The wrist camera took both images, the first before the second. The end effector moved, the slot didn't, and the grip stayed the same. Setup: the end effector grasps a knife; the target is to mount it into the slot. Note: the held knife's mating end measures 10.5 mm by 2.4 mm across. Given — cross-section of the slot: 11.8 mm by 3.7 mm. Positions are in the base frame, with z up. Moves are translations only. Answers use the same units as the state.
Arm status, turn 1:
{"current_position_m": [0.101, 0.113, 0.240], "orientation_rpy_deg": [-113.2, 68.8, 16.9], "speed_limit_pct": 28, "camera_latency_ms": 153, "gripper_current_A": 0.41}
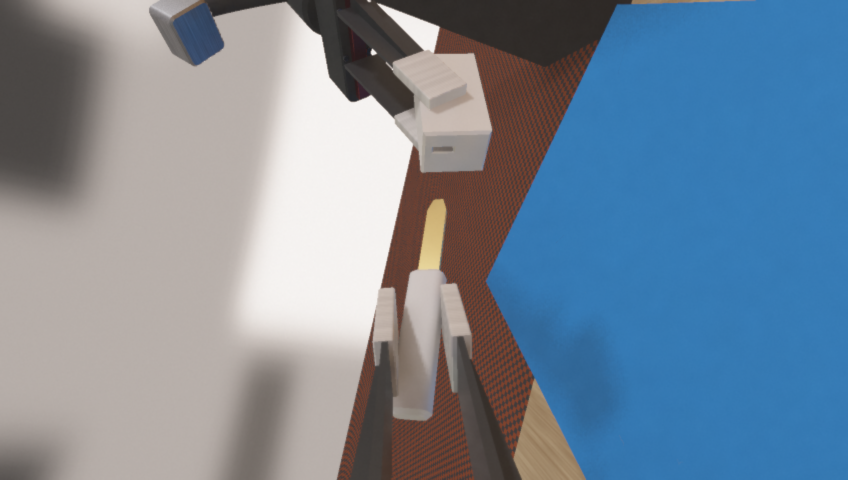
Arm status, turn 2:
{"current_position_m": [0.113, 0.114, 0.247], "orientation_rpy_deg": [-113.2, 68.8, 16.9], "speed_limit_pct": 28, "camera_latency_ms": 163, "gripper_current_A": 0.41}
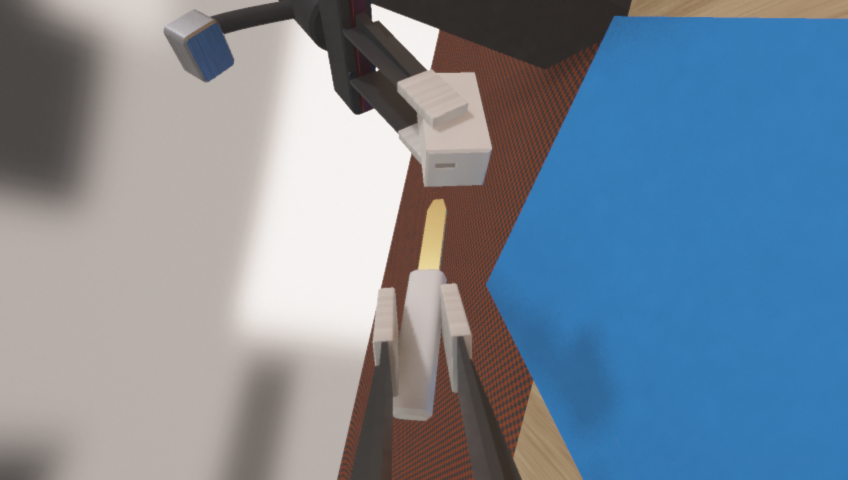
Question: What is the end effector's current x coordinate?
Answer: 0.113
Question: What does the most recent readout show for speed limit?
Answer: 28%
